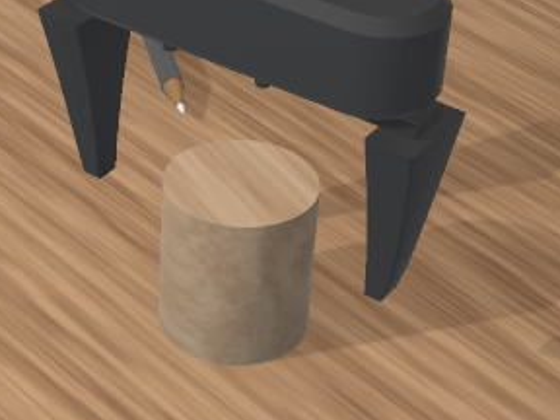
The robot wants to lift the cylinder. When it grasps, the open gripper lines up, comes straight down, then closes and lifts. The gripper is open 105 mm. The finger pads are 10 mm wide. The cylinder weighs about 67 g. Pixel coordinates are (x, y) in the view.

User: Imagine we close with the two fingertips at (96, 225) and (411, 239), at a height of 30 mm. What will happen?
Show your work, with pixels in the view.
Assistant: Way in: clear.
The fingers overlap it by 25 mm from their tips.
Width at the pads: 50 mm
Once gripped, the pads press on it about 5° from head-on.
Weight: about 67 g
Center of mass: (237, 251), 7 mm horizontally from the middle of where it's gripped
The pads can hold that.
Answer: It's held firmly, and lifts cleanly.
